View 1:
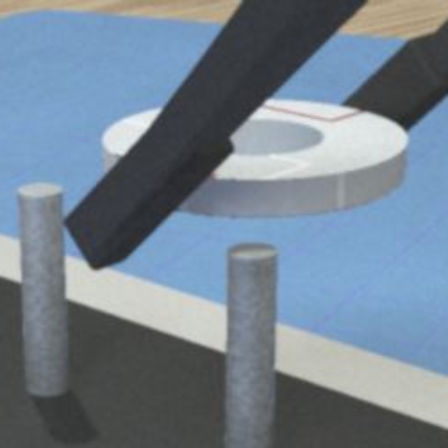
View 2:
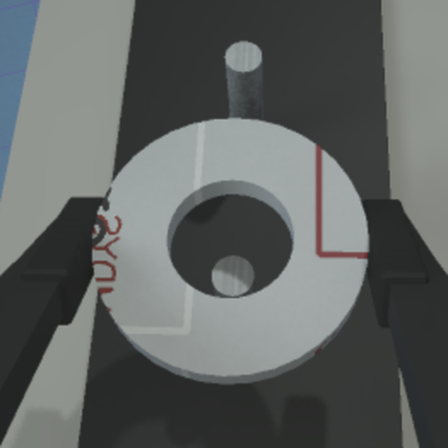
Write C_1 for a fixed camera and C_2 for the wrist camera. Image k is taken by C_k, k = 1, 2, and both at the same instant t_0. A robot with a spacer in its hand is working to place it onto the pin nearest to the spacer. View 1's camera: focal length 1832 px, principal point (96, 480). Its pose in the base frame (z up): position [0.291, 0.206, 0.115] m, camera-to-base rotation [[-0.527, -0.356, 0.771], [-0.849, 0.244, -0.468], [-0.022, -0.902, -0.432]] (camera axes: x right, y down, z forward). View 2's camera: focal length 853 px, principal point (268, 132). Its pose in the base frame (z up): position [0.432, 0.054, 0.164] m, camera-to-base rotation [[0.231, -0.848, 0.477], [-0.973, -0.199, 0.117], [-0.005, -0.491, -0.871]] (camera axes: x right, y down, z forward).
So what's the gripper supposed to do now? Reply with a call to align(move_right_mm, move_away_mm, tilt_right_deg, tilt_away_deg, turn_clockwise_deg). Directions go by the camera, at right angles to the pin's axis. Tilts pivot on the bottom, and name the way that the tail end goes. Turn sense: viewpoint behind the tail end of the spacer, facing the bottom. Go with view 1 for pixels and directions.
align(0.0, -0.3, 0, 0, 0)
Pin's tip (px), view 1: (252, 250)
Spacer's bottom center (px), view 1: (253, 173)
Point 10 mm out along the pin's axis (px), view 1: (253, 176)
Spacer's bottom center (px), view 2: (231, 249)
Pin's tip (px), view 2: (232, 275)
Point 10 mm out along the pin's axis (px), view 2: (230, 251)
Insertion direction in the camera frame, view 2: [0.00, 0.49, 0.87]
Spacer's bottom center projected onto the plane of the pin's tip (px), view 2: (234, 274)
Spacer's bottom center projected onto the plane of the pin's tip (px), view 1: (252, 249)
